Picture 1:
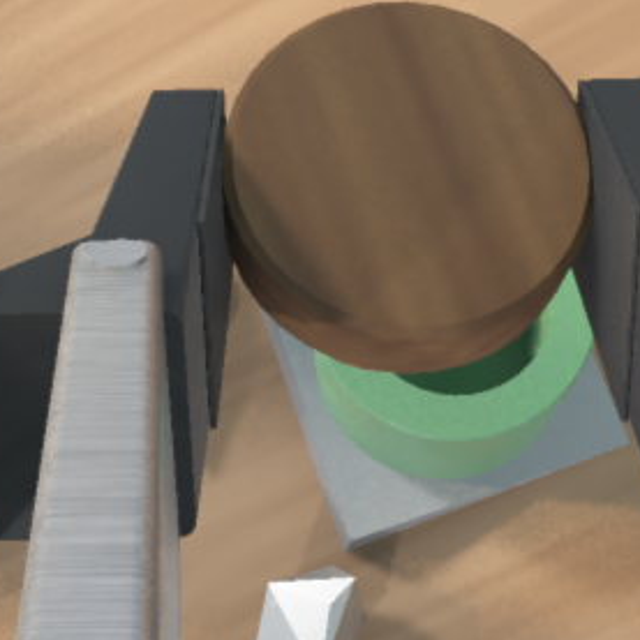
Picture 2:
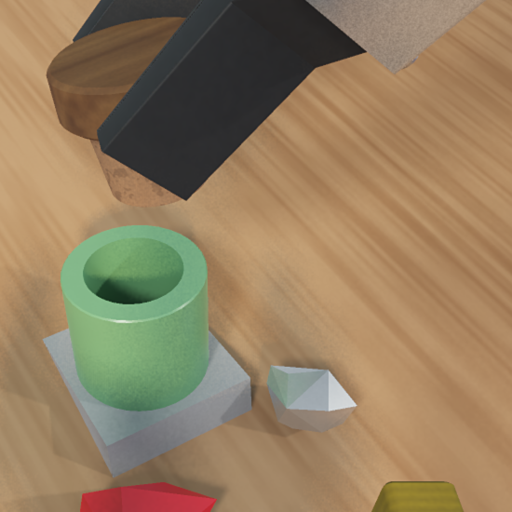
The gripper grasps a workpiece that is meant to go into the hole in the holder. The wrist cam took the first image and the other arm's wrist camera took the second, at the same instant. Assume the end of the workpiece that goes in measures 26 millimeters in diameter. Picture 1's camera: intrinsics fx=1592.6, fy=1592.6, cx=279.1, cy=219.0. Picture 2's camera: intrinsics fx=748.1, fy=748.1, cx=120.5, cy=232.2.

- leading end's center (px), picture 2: (159, 179)
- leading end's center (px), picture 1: (379, 278)
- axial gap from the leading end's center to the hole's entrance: 35 mm
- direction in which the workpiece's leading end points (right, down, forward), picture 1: [-0.04, 0.41, 0.91]
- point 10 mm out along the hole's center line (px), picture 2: (130, 239)
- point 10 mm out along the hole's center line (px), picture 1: (459, 278)
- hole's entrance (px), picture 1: (454, 298)
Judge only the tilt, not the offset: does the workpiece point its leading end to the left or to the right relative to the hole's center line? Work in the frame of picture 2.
right
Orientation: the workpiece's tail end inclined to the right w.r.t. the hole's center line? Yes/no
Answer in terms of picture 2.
no
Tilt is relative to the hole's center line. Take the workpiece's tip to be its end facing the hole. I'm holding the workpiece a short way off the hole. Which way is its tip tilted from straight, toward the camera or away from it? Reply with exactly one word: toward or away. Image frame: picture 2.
toward
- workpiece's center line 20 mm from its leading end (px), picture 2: (142, 98)
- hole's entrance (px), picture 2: (133, 269)
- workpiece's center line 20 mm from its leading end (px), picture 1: (398, 205)
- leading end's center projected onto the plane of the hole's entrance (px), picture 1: (373, 348)
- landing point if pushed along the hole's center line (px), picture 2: (166, 293)
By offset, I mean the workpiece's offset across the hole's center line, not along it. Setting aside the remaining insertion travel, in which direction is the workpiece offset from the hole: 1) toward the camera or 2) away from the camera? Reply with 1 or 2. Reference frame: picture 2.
1
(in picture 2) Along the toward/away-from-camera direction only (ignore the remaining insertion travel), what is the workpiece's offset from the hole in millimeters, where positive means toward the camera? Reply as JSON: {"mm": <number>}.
{"mm": 10}
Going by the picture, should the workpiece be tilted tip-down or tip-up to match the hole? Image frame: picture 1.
tip-up
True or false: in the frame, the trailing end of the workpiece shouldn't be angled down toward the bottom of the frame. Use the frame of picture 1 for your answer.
False
